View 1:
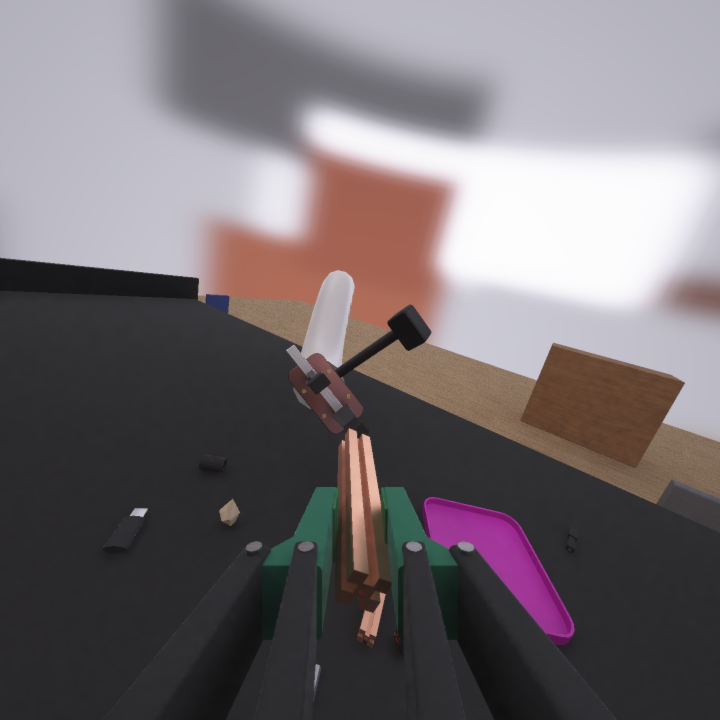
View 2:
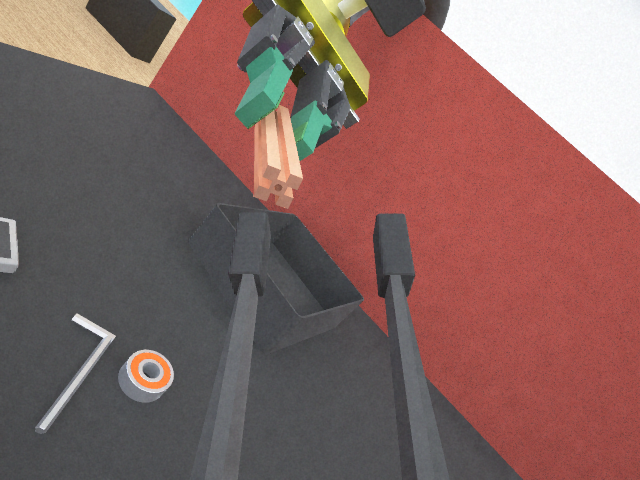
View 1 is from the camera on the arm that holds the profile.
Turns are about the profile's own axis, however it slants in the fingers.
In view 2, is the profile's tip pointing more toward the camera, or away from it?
toward
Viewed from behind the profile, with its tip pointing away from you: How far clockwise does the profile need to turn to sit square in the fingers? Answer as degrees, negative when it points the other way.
-27
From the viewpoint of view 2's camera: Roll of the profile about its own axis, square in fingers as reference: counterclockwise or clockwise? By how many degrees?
counterclockwise, 27°
